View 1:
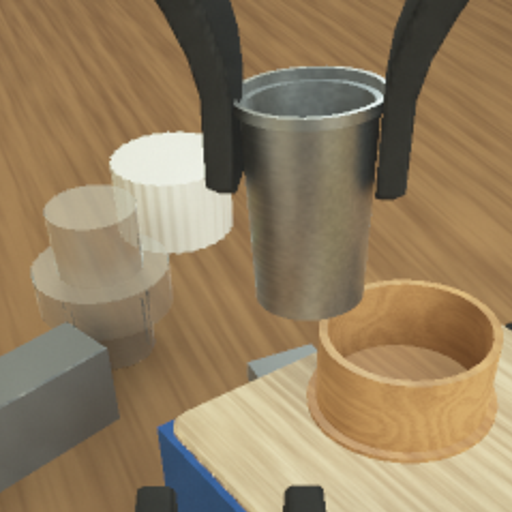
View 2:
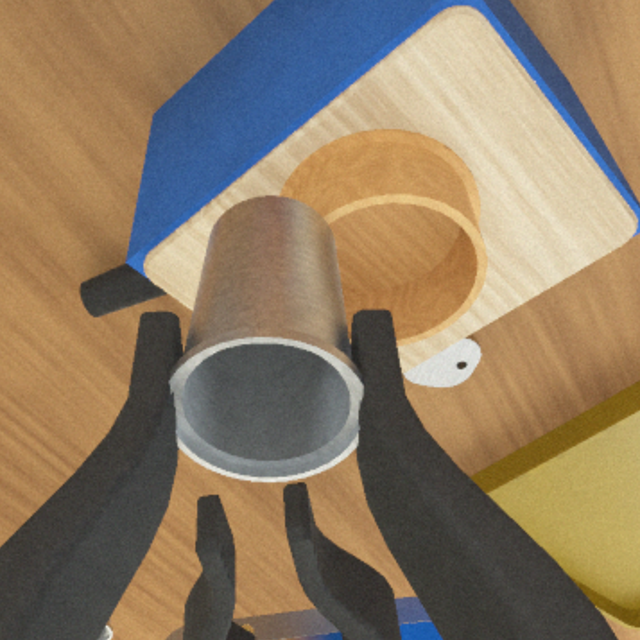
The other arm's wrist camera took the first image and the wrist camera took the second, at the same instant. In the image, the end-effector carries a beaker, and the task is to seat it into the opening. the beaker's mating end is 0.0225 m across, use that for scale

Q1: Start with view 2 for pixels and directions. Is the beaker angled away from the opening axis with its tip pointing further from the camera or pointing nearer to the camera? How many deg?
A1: further, 4°

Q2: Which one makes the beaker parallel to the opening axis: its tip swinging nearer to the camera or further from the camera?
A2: nearer

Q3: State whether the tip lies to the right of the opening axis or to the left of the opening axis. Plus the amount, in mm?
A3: left, 20 mm

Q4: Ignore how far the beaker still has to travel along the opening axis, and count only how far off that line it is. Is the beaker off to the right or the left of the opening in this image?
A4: The left

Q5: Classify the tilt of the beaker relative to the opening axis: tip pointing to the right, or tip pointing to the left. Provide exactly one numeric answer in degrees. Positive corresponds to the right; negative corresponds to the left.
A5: +1

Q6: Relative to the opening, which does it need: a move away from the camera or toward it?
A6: away

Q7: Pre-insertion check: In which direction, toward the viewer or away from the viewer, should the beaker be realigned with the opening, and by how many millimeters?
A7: Away from the viewer, 11 mm
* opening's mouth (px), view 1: [409, 329]
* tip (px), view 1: [309, 292]
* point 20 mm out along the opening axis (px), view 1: [422, 238]
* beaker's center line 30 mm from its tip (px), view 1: [309, 147]
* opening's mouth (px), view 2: [386, 277]
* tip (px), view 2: [271, 251]
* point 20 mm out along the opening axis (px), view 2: [399, 354]
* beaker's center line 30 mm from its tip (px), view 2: [267, 367]
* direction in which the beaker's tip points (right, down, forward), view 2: [0.02, -0.65, 0.76]
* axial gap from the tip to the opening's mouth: 2 mm
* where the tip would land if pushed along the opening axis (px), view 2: [271, 243]
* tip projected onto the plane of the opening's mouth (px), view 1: [309, 301]

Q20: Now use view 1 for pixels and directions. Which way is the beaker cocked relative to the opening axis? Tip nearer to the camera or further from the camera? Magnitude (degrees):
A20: nearer, 3°

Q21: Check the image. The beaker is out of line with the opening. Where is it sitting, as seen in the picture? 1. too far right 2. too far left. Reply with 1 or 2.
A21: 2

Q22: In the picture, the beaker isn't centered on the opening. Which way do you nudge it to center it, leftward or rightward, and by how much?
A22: Rightward, 21 mm
